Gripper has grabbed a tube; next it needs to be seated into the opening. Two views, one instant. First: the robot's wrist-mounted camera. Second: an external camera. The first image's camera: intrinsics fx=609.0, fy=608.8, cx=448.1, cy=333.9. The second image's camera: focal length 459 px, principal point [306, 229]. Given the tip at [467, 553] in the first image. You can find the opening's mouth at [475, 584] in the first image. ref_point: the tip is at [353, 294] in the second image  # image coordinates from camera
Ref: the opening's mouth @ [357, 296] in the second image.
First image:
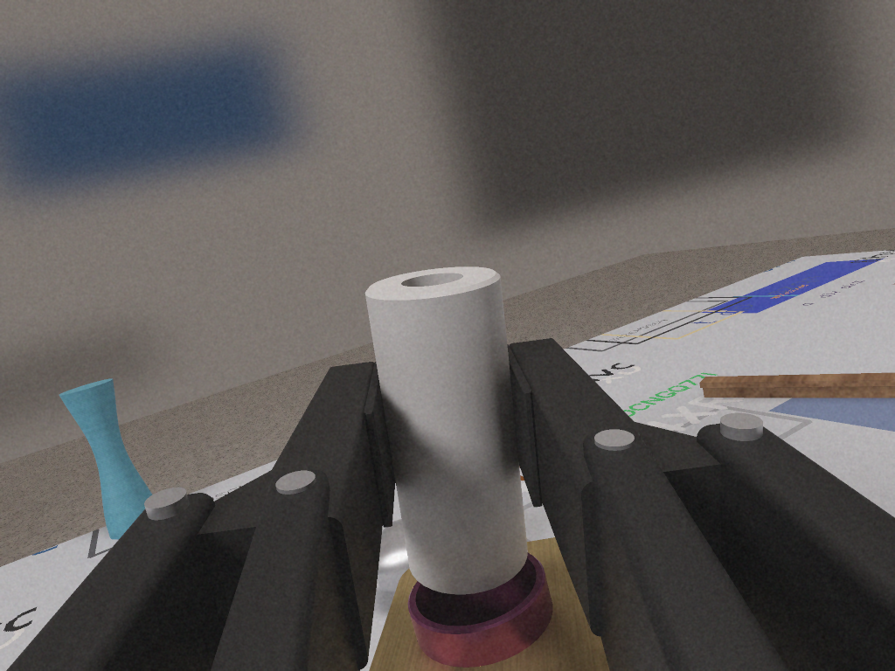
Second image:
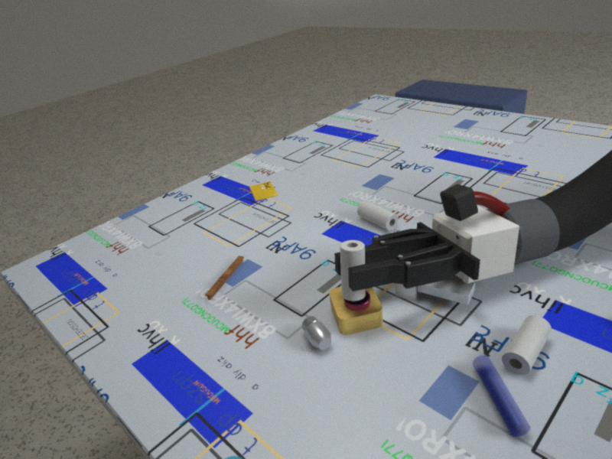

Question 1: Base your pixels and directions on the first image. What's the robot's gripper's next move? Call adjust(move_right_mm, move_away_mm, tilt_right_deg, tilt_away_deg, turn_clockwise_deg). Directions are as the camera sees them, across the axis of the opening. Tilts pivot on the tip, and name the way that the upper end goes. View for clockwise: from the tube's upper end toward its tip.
adjust(-0.1, -3.8, -6, 7, 0)
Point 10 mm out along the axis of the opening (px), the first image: [463, 538]
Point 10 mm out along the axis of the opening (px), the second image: [356, 289]
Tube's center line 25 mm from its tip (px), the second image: [352, 273]
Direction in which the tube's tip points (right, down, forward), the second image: [0.06, 0.91, 0.40]
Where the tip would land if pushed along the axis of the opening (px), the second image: [353, 297]
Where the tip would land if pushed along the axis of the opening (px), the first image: [473, 573]
